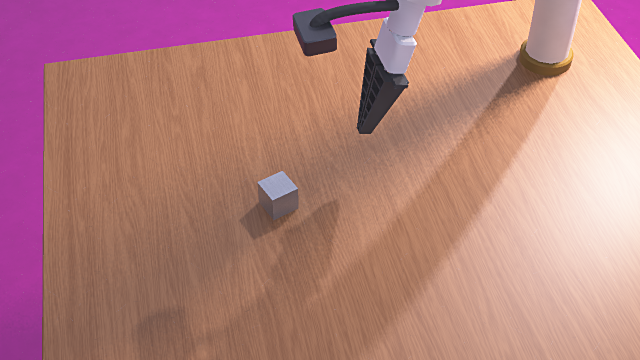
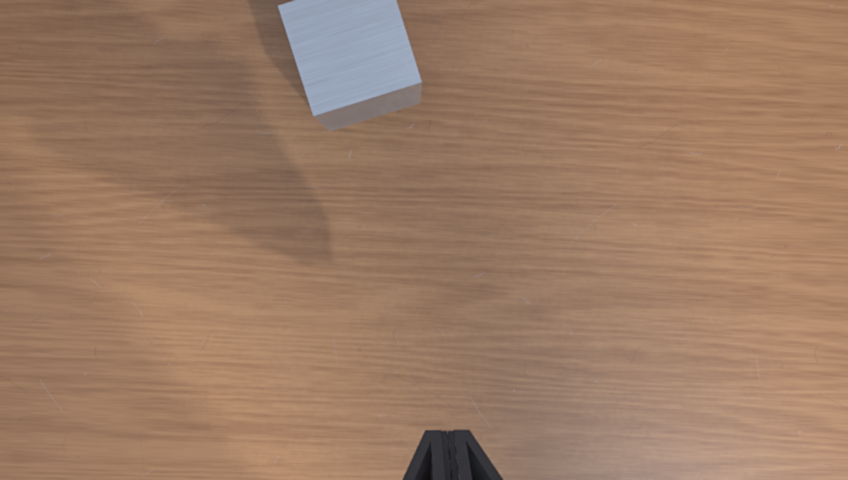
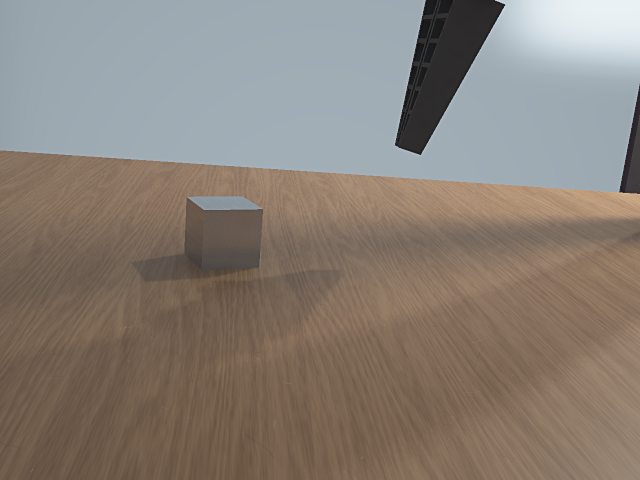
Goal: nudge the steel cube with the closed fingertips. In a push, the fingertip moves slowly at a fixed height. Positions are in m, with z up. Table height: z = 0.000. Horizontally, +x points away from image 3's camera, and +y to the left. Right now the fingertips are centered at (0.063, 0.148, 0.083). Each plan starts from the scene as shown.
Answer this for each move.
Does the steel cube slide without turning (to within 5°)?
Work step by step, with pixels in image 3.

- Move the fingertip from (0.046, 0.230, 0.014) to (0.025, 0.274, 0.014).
Center of mass: (222, 231)
Path: (290, 234) to (229, 236)
Looking along the push, its line passes 0.012 m right of the center of mass.
Pushing on the right turns it counterclockwise.
Answer: No

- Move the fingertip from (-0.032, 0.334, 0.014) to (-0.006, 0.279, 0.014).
Center of mass: (222, 231)
Path: (127, 250) to (217, 246)
Looking along the push, its line passes 0.014 m right of the center of mass.
Pushing on the right turns it counterclockwise.
Answer: No
